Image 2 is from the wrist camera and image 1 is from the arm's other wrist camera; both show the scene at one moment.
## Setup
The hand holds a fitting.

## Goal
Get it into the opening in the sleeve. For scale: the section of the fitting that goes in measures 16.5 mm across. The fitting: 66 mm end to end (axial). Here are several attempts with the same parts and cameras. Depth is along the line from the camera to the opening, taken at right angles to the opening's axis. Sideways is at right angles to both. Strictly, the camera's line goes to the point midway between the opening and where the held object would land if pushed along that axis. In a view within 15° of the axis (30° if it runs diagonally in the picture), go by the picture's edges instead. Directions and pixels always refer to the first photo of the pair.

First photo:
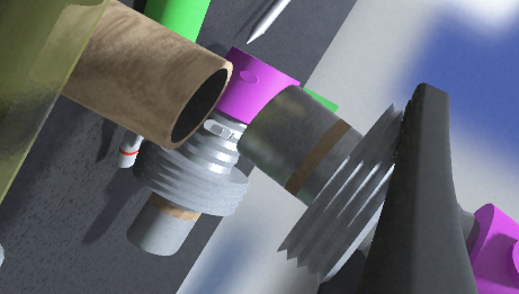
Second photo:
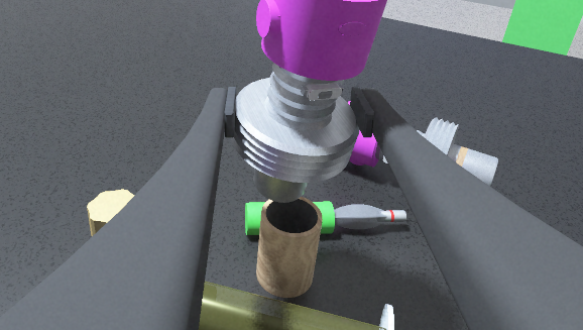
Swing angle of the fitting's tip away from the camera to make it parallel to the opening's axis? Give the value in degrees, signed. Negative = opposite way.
-3
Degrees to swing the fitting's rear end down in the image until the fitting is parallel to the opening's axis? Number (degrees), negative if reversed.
-9
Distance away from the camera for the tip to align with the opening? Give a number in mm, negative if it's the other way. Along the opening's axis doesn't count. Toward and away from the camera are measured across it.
3.3
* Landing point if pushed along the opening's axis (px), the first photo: (209, 85)

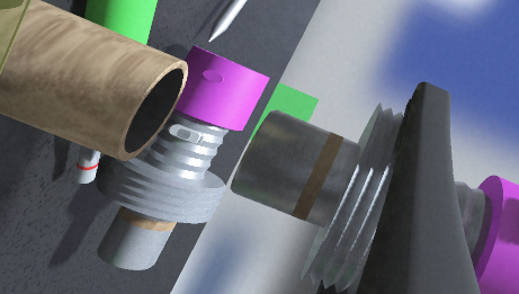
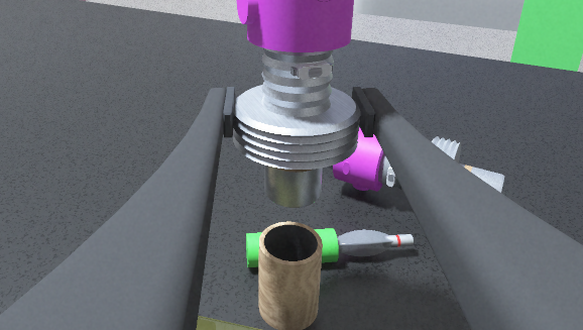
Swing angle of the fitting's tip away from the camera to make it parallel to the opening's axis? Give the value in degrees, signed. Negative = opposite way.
0
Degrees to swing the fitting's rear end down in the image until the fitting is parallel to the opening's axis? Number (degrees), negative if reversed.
0
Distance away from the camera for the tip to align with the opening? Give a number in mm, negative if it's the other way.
0.0
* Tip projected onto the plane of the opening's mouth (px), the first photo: (155, 109)

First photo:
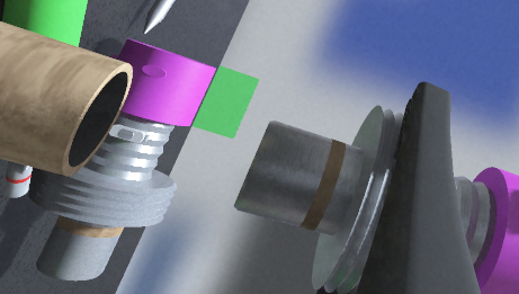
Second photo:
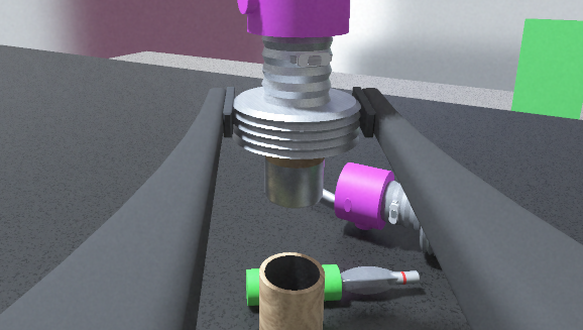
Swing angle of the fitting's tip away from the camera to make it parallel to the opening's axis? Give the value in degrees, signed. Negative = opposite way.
0
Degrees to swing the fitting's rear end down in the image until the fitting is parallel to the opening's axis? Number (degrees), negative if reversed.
0
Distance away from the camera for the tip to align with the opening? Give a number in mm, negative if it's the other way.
0.1
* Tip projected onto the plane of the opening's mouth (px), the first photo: (100, 117)

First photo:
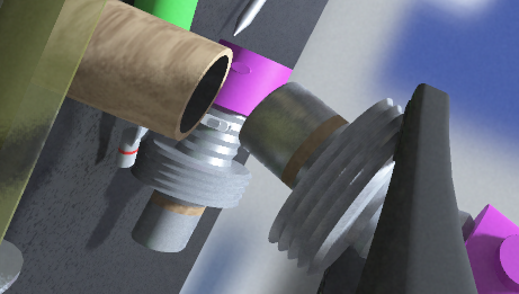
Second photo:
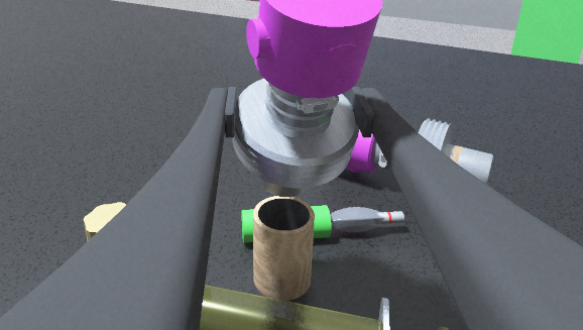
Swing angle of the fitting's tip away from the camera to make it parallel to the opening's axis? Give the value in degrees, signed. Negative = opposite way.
-14
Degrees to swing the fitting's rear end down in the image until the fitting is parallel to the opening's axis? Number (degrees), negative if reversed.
-16
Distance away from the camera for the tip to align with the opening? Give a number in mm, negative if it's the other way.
-1.9
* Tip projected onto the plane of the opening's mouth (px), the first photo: (211, 87)

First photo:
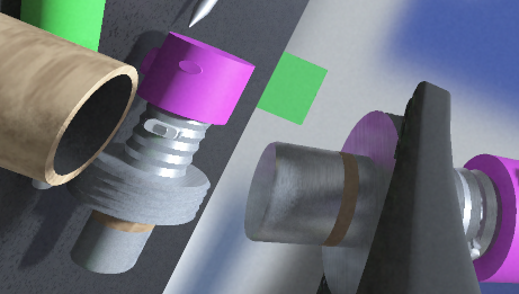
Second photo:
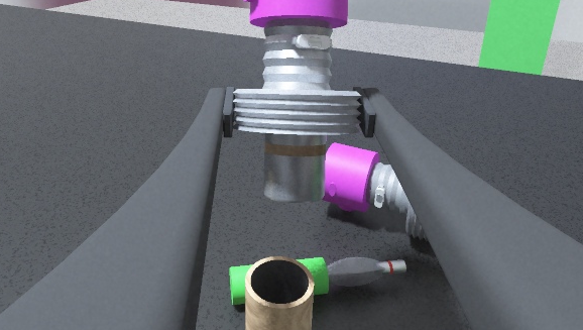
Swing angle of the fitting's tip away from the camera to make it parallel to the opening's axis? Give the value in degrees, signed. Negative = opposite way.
17
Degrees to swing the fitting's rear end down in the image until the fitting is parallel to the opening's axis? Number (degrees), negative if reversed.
13
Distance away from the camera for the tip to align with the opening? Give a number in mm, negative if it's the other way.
-4.8
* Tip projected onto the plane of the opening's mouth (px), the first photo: (105, 129)

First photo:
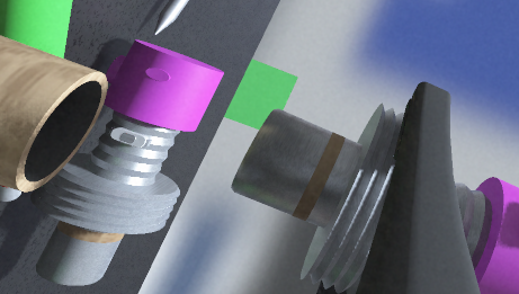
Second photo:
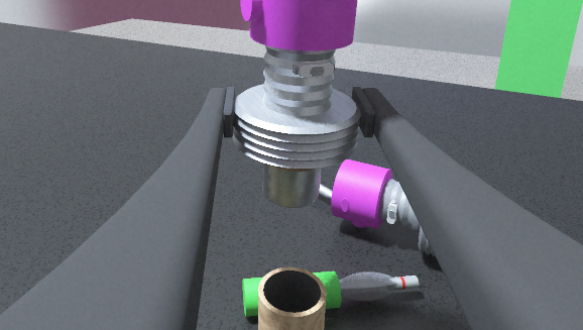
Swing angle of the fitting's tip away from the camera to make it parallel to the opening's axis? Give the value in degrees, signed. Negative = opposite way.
-1
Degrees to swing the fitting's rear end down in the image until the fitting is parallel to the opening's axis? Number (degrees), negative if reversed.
-3
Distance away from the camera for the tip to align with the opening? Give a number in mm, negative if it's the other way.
-7.7
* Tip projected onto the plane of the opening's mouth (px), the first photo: (107, 95)
